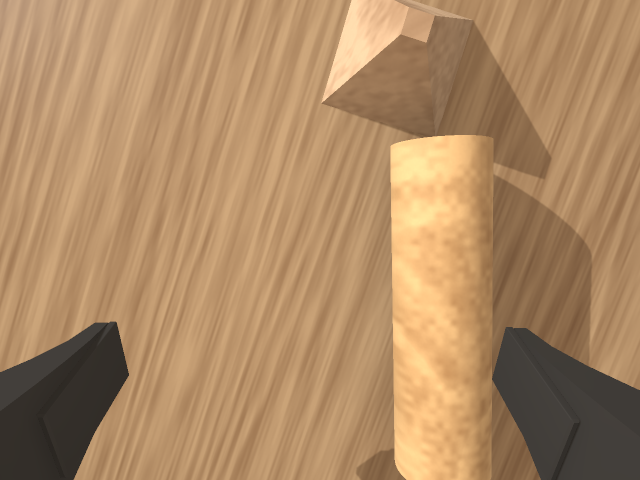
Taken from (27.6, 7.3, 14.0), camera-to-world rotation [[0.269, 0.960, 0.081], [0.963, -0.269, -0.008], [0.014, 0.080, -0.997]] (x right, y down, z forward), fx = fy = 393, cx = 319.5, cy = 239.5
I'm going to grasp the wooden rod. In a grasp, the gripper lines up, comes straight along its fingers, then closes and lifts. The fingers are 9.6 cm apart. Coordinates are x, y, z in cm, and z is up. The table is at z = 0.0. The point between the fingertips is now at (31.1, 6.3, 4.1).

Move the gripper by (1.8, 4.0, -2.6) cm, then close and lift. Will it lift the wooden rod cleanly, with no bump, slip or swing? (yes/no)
yes
